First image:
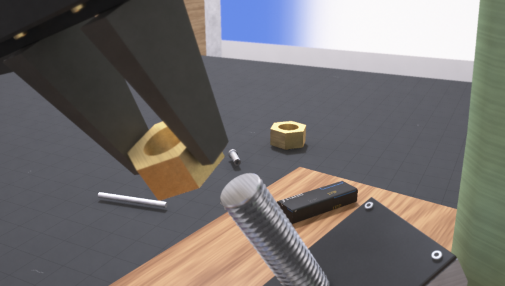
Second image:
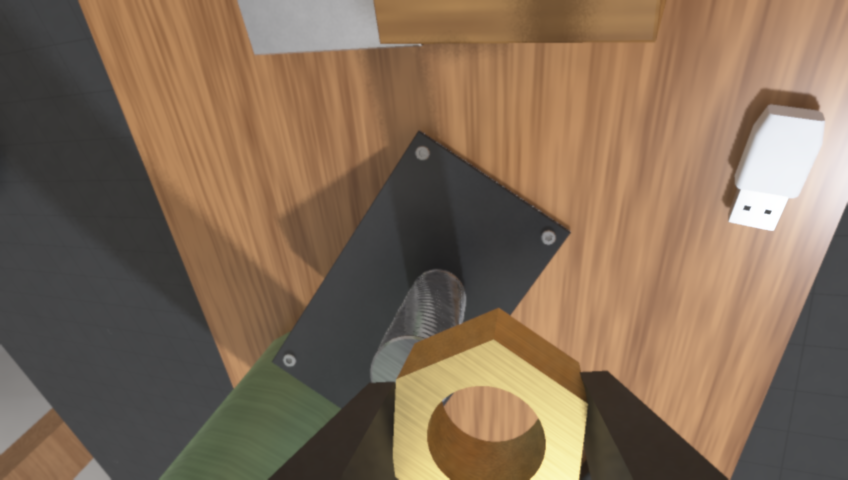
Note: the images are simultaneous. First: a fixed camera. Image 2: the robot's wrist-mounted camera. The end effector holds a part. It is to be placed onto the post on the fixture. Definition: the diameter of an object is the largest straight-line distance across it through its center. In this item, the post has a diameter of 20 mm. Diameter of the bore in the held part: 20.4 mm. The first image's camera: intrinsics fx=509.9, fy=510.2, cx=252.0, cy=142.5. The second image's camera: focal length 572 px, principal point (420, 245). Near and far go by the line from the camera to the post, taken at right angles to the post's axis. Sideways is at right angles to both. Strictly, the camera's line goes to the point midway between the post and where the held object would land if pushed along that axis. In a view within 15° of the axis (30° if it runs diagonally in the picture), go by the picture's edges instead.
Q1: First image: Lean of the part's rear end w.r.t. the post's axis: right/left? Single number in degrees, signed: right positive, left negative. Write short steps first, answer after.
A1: Leading end at (185, 169)
10 mm back along its center line: (174, 152)
If it were straight, that would be at (172, 152)
The difference has a component of 1.7 px right
At about 2.46 px/mm, that's 1.7 / 2.46 = 0.7 mm
Its rear end leans asin(0.7 / 10) = 4° that way, so its leading end points left
Answer: 4
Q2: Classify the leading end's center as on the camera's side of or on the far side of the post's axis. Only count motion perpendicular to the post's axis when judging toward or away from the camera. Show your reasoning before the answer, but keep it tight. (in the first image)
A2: The first image: leading end at (185, 169), post at (239, 188)
The second image: leading end at (491, 395), post at (410, 376)
Let g be the gap along the axis, d the offset away from the first image's camera, and s the offset to the right in the first image
s ≈ -13.2 mm
In the first image it looks 19.6 mm out along the axis: 0.84 g + 0.54 d + 0.02 s = 19.6
In the second image it looks 16.4 mm across the axis (right is positive): 0.96 d - 0.29 s = 16.4
Solving: g = 15.2 mm, d = 13.1 mm
Answer: far side
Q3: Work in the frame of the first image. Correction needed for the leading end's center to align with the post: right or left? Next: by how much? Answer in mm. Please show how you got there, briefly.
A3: Leading end at (185, 169), post at (239, 188)
Gap along the axis ≈ 15.1 mm
Pushed straight on, it lands at (204, 194)
Its miss has a component of 31.1 px left
Scale that way ≈ 2.37 px/mm
Offset = 31.1 / 2.37 = 13.1 mm
Answer: right, 13.1 mm
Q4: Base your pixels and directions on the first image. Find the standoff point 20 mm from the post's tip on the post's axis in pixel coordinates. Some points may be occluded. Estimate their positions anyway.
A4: (214, 154)
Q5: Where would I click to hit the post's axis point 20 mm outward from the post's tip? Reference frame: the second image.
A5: (397, 416)
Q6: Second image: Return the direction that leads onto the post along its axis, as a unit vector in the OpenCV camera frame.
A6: [0.12, -0.17, 0.98]
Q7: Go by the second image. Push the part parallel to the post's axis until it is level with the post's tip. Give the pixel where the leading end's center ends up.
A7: (491, 366)
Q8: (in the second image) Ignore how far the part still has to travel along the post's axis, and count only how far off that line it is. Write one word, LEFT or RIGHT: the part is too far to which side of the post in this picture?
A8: RIGHT
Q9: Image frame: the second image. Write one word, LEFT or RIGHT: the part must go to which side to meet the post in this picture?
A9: LEFT
